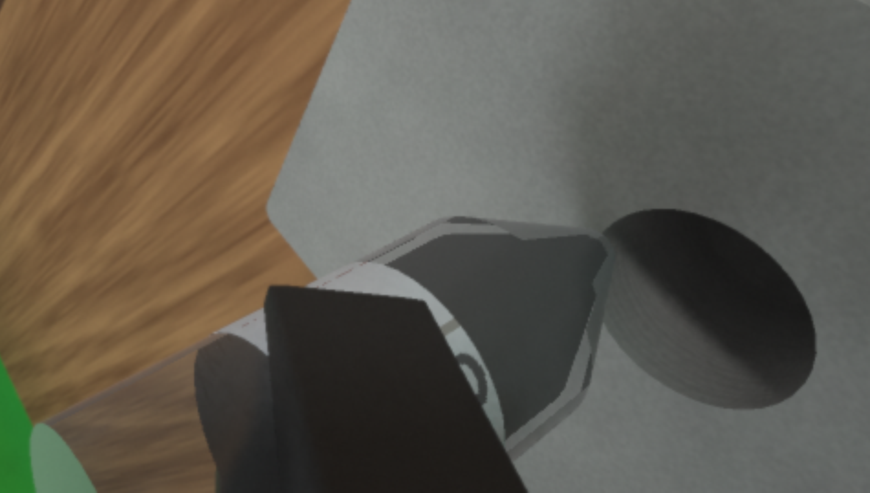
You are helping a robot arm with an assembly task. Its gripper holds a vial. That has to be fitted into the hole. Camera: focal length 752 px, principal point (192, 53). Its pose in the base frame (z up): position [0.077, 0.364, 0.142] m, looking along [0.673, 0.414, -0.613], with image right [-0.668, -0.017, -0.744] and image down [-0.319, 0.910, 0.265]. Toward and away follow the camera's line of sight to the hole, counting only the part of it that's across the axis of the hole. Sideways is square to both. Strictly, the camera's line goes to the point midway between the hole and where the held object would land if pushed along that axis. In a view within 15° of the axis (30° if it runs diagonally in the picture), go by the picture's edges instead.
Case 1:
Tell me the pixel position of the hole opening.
(690, 307)

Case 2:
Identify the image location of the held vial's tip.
(591, 249)

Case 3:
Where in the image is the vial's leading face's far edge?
(578, 261)

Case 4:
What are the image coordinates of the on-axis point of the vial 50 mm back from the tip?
(265, 461)

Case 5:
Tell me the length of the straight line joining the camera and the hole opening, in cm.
10.4 cm

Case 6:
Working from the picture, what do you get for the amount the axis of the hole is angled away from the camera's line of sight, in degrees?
35 degrees

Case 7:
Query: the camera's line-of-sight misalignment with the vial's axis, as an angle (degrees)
39 degrees

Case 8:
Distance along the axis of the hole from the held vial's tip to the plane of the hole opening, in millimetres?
2.2 mm

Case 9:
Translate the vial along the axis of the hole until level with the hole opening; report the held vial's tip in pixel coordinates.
(601, 243)

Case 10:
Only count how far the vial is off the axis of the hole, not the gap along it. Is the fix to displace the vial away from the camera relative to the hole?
No

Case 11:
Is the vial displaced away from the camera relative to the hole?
Yes

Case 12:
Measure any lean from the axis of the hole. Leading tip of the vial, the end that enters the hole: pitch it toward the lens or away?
Away

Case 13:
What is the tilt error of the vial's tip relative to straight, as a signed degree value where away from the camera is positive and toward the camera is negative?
-2°

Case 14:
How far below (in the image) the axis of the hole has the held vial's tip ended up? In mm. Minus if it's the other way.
-10.3

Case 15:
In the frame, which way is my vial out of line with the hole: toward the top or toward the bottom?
top

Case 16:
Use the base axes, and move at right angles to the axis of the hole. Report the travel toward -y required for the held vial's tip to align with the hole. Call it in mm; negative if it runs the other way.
-1.7

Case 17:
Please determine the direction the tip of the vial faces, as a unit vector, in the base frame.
[-0.13, 0.00, -0.99]

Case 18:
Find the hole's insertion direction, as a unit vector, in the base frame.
[-0.12, 0.04, -0.99]

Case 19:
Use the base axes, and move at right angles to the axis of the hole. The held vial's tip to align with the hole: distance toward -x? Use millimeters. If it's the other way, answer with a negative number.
10.4
